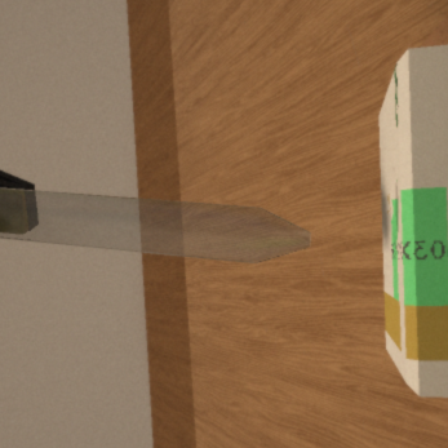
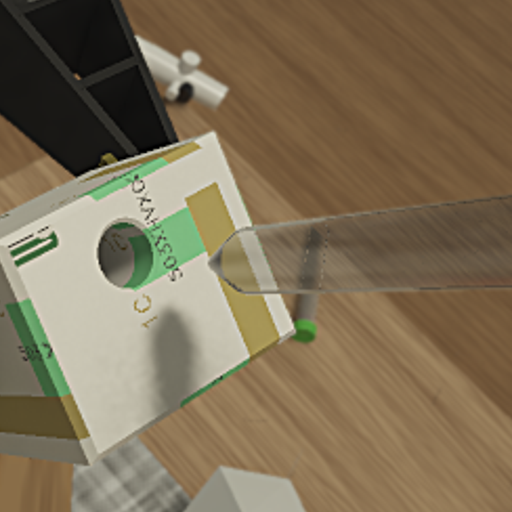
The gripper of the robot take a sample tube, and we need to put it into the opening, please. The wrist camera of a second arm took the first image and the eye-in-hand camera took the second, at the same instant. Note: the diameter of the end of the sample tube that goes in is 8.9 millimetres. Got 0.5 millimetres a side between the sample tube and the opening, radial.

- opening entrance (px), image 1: [394, 206]
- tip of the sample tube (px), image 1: [310, 240]
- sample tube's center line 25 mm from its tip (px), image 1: [155, 226]
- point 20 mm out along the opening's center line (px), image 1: [253, 212]
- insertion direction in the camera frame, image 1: [0.97, -0.03, -0.25]
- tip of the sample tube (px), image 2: [214, 263]
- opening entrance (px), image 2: [128, 255]
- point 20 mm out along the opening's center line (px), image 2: [219, 238]
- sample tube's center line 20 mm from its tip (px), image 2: [311, 256]
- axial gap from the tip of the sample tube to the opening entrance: 11.9 mm
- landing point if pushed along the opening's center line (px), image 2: [161, 271]
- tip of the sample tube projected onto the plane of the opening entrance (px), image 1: [392, 237]
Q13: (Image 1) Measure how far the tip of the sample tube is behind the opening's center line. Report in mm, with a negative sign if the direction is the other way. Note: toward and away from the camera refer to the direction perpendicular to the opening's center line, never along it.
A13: 4.3
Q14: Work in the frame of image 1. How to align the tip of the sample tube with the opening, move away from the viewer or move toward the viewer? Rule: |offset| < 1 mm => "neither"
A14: toward
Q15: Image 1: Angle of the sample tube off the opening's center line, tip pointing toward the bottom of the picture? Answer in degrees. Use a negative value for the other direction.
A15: 6.9
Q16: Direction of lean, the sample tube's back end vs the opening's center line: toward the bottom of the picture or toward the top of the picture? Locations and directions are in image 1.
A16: up
